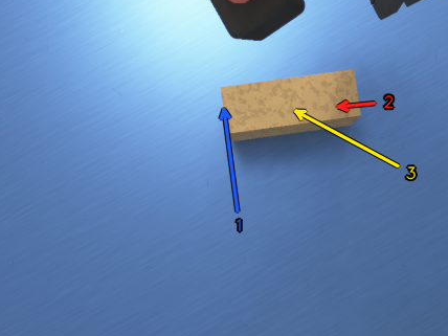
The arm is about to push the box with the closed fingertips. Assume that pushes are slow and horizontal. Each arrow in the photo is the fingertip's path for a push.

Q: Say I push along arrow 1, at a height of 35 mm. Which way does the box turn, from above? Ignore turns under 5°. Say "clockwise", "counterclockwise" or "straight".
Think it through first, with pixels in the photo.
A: The push goes from [237, 211] to [224, 109].
In the photo, it goes mostly up.
The center of mass is at [289, 107].
The push's line passes left of the center of mass.
Pushing up, left of the center of mass, turns it clockwise.
Answer: clockwise
